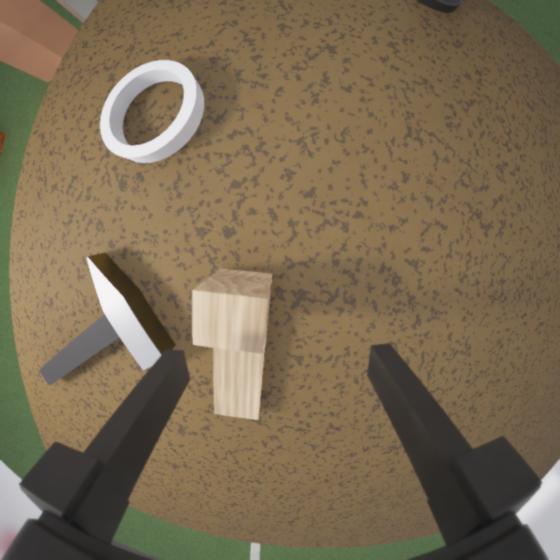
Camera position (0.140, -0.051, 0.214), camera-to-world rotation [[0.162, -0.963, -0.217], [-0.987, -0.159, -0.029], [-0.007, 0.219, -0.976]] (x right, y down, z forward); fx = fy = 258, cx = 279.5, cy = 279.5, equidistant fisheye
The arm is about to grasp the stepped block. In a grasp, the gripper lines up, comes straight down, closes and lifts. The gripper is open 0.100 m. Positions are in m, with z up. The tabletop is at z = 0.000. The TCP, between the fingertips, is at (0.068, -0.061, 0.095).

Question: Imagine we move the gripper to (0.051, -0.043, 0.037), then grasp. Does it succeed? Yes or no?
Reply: No

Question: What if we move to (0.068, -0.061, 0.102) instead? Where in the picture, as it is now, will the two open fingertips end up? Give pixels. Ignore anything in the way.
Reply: (184, 370) and (372, 365)

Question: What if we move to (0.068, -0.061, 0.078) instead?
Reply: (196, 350) and (359, 345)
